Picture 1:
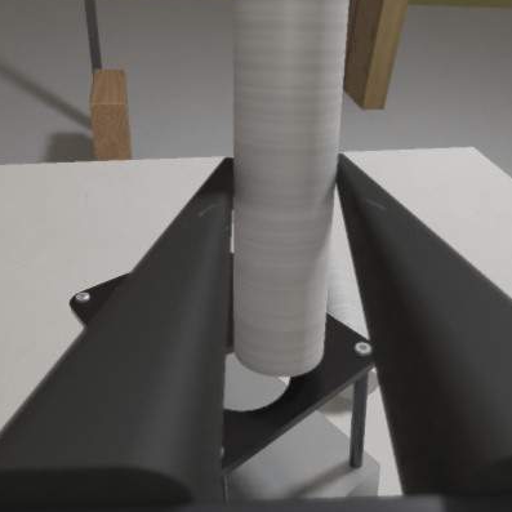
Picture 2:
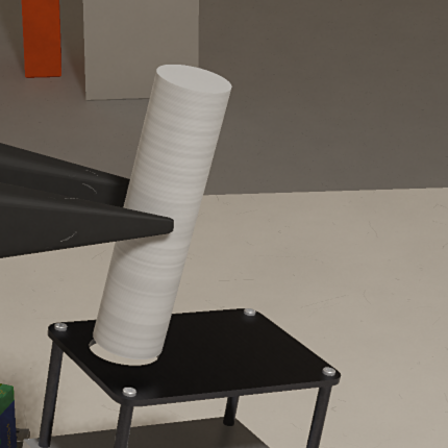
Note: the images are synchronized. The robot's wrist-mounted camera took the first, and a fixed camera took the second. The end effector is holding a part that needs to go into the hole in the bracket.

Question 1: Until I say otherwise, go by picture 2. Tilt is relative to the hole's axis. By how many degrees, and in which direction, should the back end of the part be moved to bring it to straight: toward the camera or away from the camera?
4°, away from the camera
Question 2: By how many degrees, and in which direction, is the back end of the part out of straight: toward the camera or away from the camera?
4°, toward the camera
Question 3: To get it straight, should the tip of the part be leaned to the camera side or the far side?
Lean it 4° to the camera side.
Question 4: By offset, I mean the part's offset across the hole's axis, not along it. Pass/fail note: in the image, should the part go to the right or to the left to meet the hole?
To the left
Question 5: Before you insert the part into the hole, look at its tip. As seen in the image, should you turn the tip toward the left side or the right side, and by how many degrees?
The right side, 5 degrees
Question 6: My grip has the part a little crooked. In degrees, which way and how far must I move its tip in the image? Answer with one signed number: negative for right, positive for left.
-5°
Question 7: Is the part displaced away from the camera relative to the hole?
No
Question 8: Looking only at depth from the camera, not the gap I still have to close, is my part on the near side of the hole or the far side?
It's on the near side.
